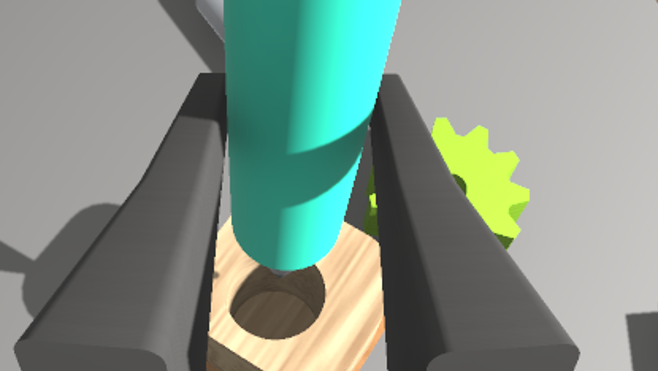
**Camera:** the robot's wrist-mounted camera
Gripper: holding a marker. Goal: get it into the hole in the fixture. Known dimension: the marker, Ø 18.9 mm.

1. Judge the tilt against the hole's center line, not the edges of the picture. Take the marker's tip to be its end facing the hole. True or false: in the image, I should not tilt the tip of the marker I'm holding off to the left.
True
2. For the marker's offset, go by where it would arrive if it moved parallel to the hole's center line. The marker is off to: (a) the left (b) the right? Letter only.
b
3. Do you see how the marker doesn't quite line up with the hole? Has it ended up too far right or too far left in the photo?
It's ended up too far right.
